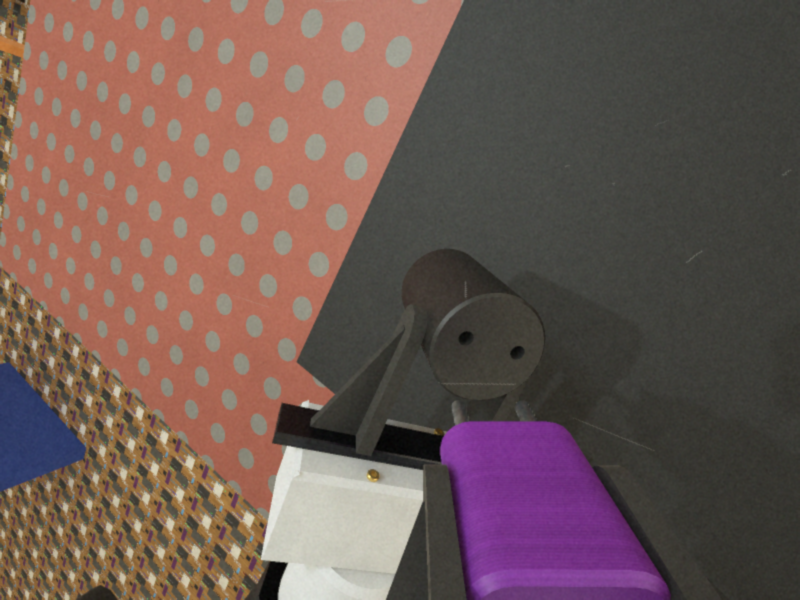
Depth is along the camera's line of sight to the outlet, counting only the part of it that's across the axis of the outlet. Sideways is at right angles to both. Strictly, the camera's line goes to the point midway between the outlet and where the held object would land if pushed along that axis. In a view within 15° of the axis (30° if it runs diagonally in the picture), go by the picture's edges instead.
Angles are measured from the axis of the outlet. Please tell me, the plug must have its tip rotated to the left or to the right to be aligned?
To the left.
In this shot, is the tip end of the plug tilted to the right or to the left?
It's tilted to the right.
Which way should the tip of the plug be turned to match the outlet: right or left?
Left
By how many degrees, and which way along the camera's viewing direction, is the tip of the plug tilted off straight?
7.8° away from the camera
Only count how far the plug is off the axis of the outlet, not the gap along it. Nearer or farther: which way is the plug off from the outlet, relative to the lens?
Farther
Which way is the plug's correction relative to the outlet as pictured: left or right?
Right
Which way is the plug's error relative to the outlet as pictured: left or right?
Left
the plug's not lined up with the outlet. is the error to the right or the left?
to the left
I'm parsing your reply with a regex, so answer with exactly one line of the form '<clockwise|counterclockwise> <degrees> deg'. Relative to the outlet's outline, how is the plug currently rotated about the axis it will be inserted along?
counterclockwise 19.9 deg
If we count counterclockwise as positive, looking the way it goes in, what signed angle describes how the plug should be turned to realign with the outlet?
-19.9°
